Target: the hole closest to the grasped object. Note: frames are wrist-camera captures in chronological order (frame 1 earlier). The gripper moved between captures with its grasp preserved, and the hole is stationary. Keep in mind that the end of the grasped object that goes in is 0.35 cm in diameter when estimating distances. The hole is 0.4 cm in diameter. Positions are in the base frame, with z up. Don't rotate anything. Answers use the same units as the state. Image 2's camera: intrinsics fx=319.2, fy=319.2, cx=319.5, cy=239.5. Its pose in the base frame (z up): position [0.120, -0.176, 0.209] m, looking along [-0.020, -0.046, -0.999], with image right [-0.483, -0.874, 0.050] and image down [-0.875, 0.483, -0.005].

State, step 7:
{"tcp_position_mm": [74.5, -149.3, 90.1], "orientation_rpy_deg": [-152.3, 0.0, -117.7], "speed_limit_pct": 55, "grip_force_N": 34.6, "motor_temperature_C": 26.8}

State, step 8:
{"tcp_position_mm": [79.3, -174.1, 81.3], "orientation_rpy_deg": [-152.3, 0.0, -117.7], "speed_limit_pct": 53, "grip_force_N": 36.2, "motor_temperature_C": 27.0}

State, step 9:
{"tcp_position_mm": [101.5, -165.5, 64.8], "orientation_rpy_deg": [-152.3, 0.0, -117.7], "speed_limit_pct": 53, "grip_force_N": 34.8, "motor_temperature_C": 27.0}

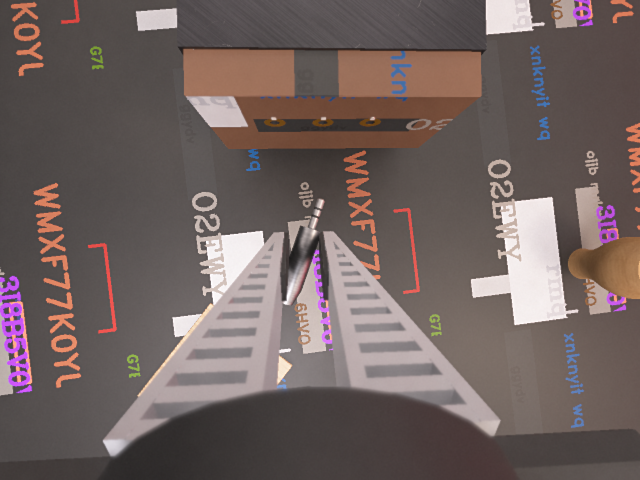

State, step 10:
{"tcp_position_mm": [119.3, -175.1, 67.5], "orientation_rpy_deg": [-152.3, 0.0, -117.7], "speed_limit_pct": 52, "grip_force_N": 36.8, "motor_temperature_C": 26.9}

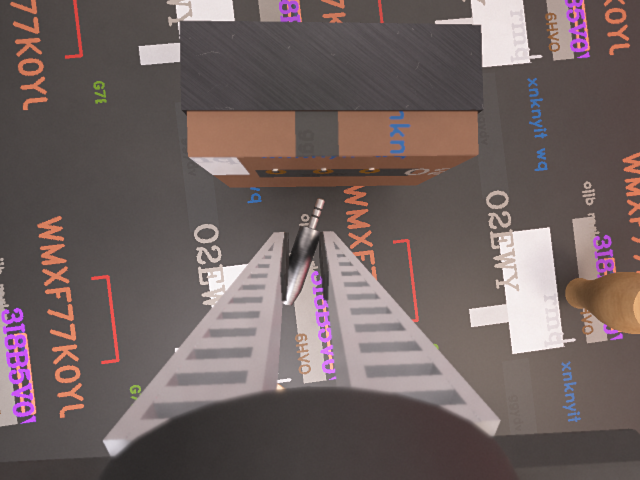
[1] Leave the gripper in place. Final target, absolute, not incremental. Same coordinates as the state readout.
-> [119.3, -175.1, 67.5]
